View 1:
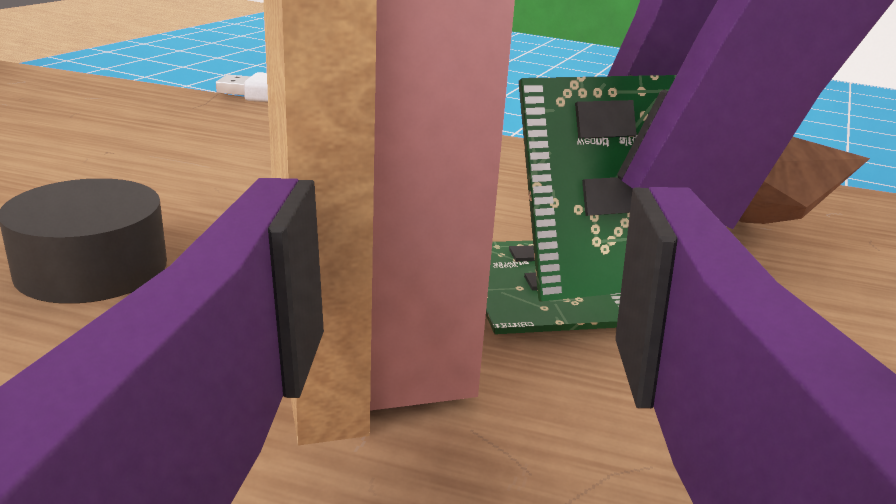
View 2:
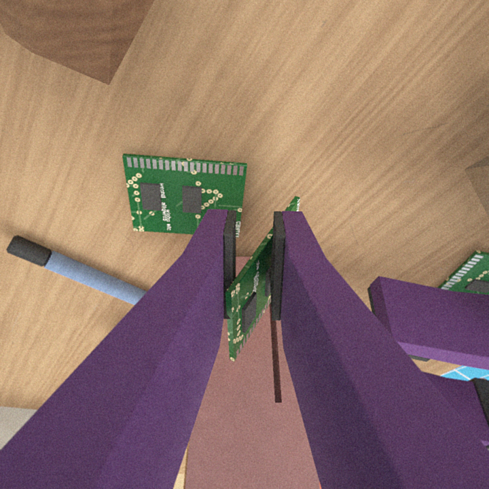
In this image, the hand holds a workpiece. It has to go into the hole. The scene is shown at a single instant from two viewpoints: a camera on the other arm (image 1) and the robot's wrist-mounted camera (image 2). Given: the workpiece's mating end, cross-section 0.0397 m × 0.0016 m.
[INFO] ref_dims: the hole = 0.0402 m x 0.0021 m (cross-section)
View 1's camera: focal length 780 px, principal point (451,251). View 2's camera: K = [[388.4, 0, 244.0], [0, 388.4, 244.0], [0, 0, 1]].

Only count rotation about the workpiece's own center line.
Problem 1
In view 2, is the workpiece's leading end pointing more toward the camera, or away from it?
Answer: away

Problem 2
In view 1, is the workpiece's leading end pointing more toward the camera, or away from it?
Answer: toward

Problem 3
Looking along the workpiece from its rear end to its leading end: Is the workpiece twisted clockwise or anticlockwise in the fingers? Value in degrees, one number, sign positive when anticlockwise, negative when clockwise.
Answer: -27

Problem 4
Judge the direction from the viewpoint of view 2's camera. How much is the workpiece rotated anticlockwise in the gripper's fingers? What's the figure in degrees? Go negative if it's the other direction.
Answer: -27
